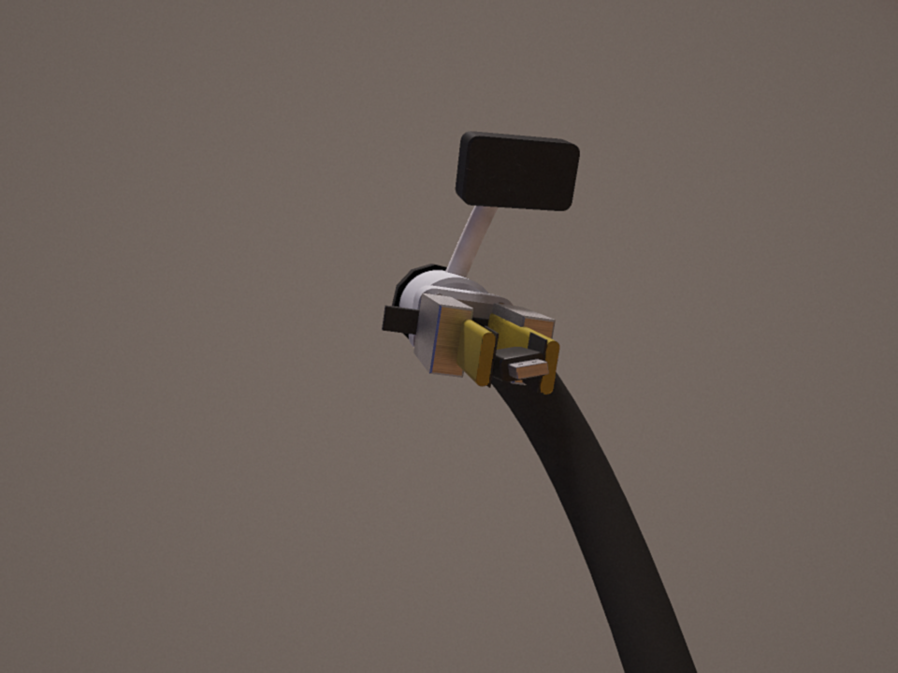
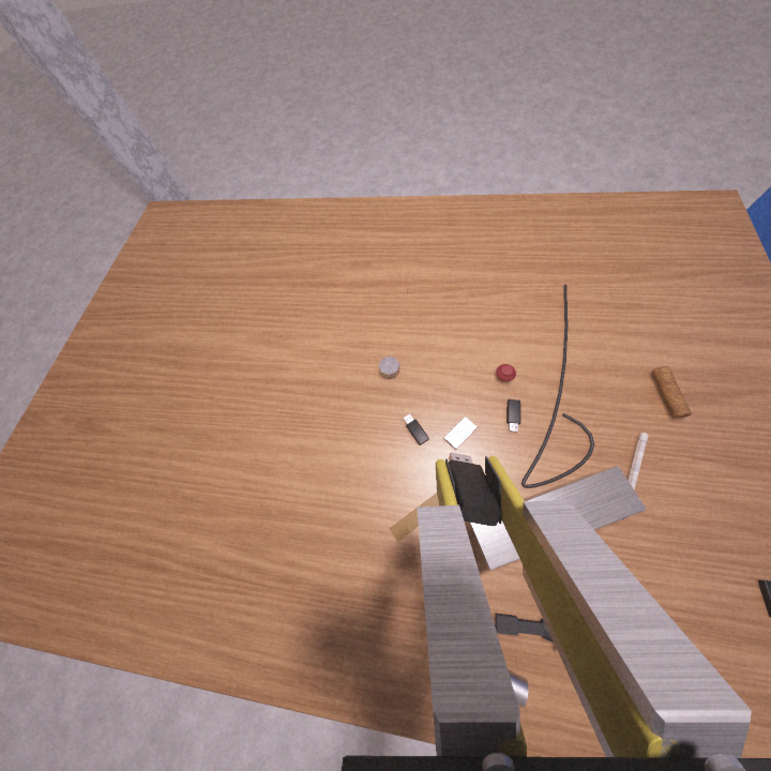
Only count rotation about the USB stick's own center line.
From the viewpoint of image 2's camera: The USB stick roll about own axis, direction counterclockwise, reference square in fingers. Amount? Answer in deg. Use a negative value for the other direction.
-16.4

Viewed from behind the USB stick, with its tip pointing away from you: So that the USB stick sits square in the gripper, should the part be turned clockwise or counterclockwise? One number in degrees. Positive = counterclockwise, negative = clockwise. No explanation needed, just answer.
16.4

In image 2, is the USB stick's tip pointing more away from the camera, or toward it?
away

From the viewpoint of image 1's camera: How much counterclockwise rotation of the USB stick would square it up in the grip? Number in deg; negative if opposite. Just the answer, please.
-16.4
